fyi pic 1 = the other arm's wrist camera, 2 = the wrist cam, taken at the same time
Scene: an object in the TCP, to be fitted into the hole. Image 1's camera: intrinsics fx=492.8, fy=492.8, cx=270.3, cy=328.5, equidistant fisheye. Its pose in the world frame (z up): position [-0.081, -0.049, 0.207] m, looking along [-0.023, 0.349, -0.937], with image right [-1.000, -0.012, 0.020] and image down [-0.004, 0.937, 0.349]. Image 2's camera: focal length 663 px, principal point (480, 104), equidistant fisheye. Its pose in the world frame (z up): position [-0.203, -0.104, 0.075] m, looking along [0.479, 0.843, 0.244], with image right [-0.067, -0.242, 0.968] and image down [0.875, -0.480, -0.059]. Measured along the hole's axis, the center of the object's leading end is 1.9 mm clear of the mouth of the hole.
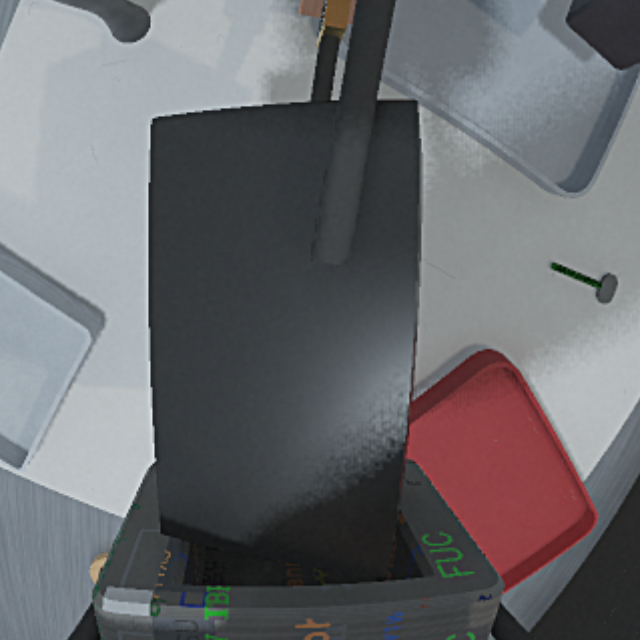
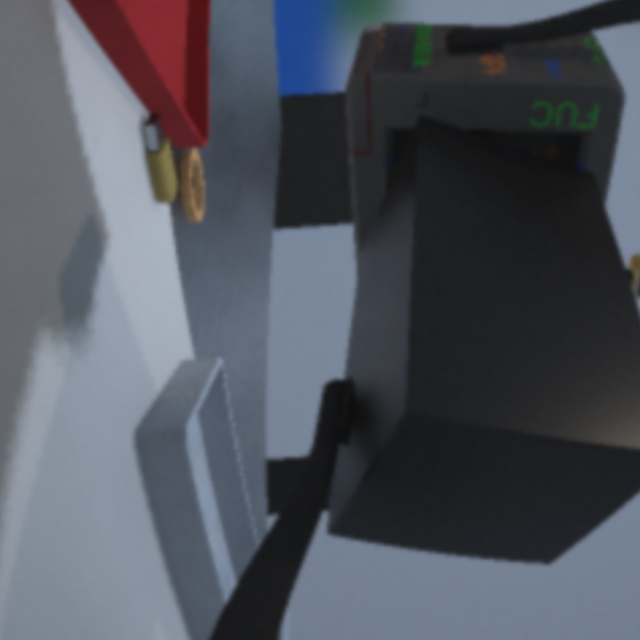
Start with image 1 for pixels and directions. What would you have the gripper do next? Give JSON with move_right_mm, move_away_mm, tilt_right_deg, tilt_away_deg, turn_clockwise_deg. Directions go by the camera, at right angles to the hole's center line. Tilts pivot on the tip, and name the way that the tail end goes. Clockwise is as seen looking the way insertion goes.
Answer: {"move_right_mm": -0.2, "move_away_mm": -2.9, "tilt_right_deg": 0, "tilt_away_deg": 0, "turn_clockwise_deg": -20}

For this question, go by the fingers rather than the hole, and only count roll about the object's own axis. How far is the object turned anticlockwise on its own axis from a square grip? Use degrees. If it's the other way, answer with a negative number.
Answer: -20.0

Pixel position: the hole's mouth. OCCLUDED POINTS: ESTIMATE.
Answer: (296, 518)

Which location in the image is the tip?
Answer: (298, 506)

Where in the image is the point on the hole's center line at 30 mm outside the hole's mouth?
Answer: (301, 401)

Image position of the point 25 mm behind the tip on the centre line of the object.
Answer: (301, 410)

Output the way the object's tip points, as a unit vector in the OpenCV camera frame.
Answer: [-0.02, 0.99, 0.16]

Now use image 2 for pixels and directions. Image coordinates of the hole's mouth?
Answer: (483, 212)

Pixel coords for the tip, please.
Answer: (473, 214)

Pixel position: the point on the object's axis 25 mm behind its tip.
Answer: (477, 277)

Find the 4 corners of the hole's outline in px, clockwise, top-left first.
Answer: (391, 133), (583, 137), (560, 277), (394, 275)

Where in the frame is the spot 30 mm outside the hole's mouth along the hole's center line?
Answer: (489, 288)

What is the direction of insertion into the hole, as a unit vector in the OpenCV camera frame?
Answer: [-0.05, -0.48, 0.88]

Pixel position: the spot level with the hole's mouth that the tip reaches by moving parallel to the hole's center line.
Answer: (473, 210)

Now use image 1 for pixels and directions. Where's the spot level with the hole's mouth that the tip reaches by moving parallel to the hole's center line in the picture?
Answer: (298, 512)

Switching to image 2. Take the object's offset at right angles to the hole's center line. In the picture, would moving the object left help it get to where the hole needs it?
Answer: No

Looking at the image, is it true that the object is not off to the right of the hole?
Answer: Yes

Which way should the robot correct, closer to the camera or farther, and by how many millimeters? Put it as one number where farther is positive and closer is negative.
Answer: +0.9 mm

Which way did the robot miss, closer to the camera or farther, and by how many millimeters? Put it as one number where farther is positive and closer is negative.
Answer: -0.9 mm
